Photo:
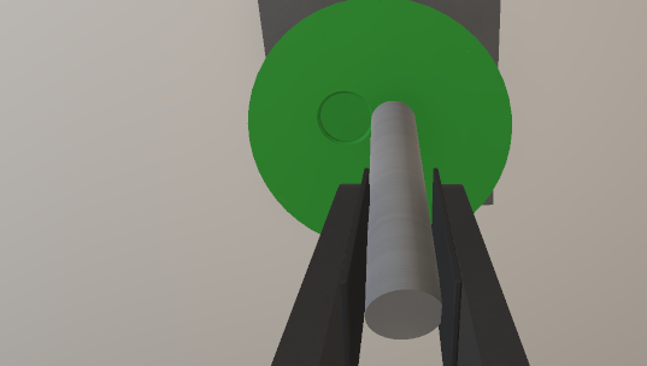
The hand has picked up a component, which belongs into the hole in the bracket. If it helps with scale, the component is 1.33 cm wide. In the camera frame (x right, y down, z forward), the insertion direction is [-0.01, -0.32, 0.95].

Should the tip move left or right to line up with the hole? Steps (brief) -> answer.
Tip at (393, 120), hole at (345, 118)
Gap along the axis ≈ 2.9 mm
Pushed straight in, it lands at (393, 118)
Its miss has a component of 46.3 px right
Scale that way ≈ 3.24 px/mm
Offset = 46.3 / 3.24 = 14.3 mm
Answer: left

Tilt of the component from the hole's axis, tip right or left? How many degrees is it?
left, 6°

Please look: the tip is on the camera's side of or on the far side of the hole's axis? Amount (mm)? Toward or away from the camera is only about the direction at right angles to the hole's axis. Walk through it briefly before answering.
Tip at (393, 120), hole at (345, 118)
Gap along the axis ≈ 2.9 mm
Pushed straight in, it lands at (393, 118)
Its miss has a component of 13.4 px towards the camera
Scale that way ≈ 3.09 px/mm
Offset = 13.4 / 3.09 = 4.3 mm
Answer: camera's side, 4.3 mm

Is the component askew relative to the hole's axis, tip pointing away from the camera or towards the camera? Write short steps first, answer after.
If it were straight, the component would be seen about 16° from end-on
It's seen about 29° from end-on
Its tail end leans 29 - 16 = 13° away from the camera, so its tip points towards the camera
Answer: towards

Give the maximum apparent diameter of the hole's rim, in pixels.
52 px

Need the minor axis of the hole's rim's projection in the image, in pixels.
49 px

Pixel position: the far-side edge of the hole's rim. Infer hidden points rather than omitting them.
(339, 142)

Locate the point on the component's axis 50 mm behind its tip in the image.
(400, 239)

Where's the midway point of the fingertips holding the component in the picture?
(401, 214)

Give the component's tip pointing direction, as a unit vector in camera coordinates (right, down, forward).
[-0.06, -0.53, 0.85]

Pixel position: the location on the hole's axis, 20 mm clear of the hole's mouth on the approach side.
(335, 138)

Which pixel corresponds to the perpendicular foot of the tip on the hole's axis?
(344, 121)
